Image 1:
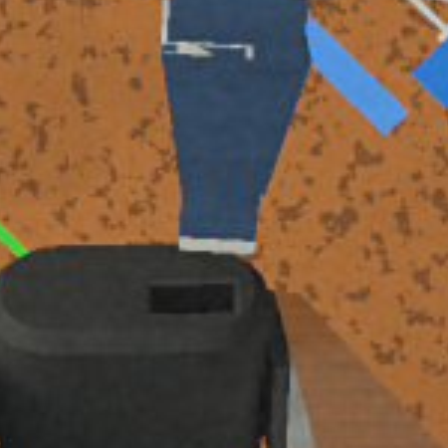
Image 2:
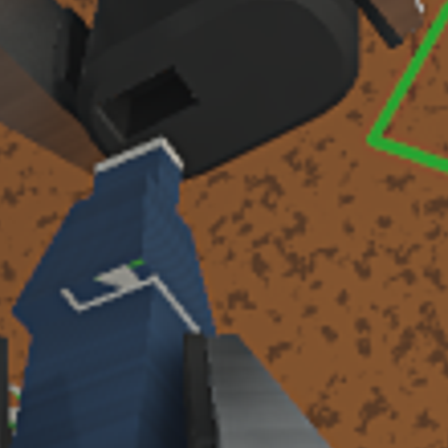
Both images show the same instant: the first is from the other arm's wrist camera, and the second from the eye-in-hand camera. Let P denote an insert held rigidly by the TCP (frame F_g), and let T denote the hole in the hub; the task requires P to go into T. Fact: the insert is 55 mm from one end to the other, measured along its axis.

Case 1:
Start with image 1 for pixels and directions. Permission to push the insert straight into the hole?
Not yet. Tilt the insert's rear end 2.6° left and 4.8° closer to the camera, pivoting on its tip. Roll it 2.9° counterclockwise, as seen from its rear end. Move the insert 2.3 mm left and 3.1 mm closer to the camera. Then guide it straight in.
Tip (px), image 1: (216, 242)
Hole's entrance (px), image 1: (194, 296)
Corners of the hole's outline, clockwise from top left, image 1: (150, 282), (235, 281), (238, 310), (151, 311)
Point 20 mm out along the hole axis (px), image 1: (197, 143)
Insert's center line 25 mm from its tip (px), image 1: (233, 35)
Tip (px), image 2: (139, 162)
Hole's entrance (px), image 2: (147, 106)
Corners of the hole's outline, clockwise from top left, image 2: (98, 108), (171, 69), (197, 104), (124, 142)
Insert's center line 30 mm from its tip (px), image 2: (112, 368)
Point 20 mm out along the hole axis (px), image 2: (130, 215)
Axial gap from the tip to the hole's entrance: 5.1 mm
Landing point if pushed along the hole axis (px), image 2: (143, 135)
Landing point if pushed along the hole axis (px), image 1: (214, 279)
